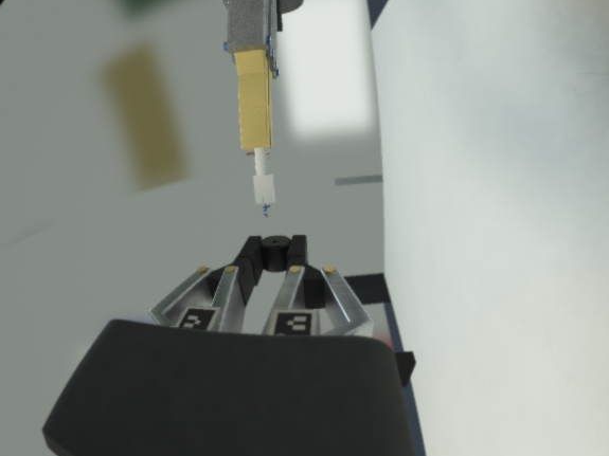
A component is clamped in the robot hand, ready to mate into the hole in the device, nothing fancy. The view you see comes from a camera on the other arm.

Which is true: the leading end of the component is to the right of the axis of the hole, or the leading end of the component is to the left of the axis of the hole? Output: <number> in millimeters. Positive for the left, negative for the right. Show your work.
Tip at [267, 216], hole at [274, 241]
Gap along the axis ≈ 15.8 mm
Pushed straight in, it lands at [270, 244]
Its miss has a component of 5.0 px to the left
Scale that way ≈ 1.8 px/mm
Offset = 5.0 / 1.8 = 2.8 mm
=> 2.8
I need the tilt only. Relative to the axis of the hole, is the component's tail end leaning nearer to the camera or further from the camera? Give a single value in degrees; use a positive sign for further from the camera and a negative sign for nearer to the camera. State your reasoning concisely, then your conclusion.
If it were straight, the component would be seen about 72° from end-on
It's seen about 76° from end-on
Its tail end leans 76 - 72 = 4° further from the camera, so its tip points nearer to the camera
=> 4
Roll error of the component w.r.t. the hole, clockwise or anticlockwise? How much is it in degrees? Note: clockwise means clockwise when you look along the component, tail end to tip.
Hard to tell from this view: probably between 58 degrees clockwise and 7 degrees anticlockwise. I'd look again from closer, or from another side.
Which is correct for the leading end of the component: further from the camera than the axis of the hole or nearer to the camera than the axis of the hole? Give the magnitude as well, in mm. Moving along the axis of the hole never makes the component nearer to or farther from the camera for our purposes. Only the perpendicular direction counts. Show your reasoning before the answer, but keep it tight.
Tip at [267, 216], hole at [274, 241]
Gap along the axis ≈ 15.8 mm
Pushed straight in, it lands at [270, 244]
Its miss has a component of 2.1 px nearer to the camera
Scale that way ≈ 0.72 px/mm
Offset = 2.1 / 0.72 = 2.9 mm
=> Nearer, 2.9 mm
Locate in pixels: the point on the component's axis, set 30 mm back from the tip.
[261, 159]
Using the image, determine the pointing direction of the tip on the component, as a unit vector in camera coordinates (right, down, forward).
[0.04, 0.92, 0.39]
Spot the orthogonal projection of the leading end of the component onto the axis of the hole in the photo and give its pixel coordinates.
[272, 214]
